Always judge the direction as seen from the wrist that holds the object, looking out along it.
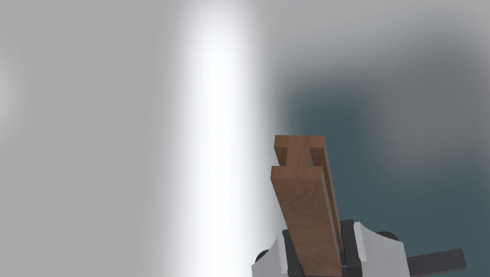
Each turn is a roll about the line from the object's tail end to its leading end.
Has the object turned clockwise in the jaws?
no

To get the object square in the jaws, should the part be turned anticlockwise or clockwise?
clockwise
